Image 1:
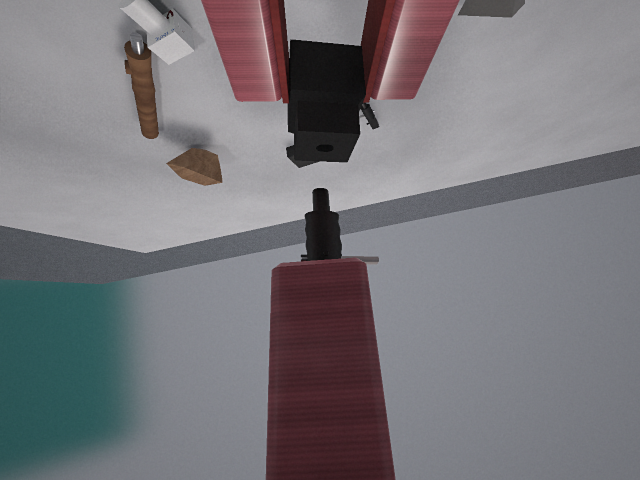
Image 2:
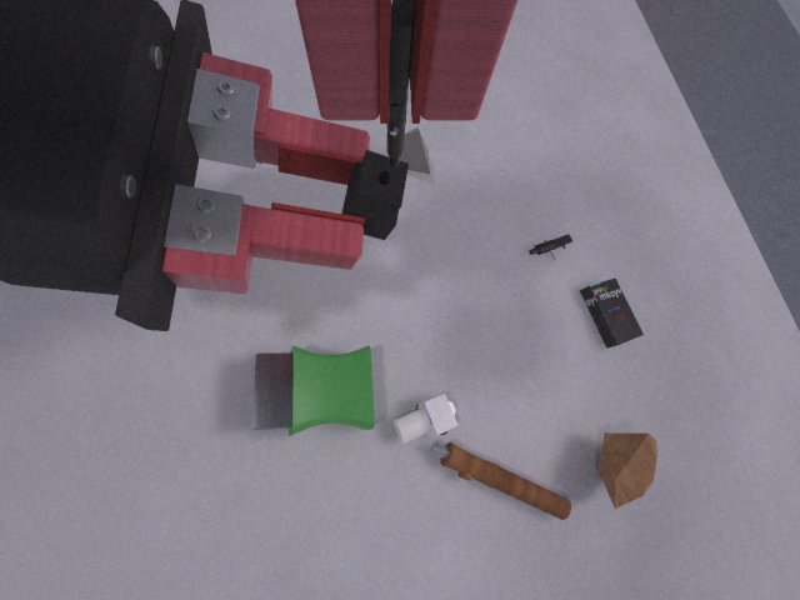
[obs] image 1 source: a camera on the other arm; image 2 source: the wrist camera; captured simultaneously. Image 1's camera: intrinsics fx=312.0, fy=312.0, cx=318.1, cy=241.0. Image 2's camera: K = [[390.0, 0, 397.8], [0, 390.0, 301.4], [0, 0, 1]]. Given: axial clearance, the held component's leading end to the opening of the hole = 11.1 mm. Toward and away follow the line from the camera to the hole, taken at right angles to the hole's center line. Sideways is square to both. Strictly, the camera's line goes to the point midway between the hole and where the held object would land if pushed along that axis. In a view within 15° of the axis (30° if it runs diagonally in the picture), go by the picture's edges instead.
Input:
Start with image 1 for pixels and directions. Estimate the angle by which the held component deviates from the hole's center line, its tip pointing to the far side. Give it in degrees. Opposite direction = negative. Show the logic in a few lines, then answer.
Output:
Tip at [320, 191]
10 mm back along its center line: [322, 229]
If it were straight, that would be at [321, 234]
The difference has a component of 3.3 px to the near side
At about 1.29 px/mm, that's 3.3 / 1.29 = 2.6 mm
Its tail end leans asin(2.6 / 10) = 15° that way, so its tip points to the far side
Final answer: 15

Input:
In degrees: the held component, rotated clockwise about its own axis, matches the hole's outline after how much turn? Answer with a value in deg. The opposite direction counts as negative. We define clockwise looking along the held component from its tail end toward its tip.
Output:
1

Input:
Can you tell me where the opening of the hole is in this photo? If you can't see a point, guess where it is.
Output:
[325, 148]

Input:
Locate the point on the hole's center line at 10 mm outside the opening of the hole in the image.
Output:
[326, 187]

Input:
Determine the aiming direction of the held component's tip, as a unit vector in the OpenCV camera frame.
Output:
[-0.05, -0.87, 0.49]

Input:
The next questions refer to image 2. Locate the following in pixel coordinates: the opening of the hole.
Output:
[384, 177]

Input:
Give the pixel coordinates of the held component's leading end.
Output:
[394, 161]

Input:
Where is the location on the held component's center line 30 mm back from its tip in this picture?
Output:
[399, 62]

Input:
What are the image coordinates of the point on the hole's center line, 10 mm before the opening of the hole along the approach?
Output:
[394, 158]

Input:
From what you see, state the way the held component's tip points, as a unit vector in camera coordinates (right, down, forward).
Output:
[-0.04, 0.23, 0.97]

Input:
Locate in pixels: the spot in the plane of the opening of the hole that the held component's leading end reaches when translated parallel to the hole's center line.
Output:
[383, 182]

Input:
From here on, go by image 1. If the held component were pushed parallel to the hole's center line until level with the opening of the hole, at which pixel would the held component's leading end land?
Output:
[318, 147]

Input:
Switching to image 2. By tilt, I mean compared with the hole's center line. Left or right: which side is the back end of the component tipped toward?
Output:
Left
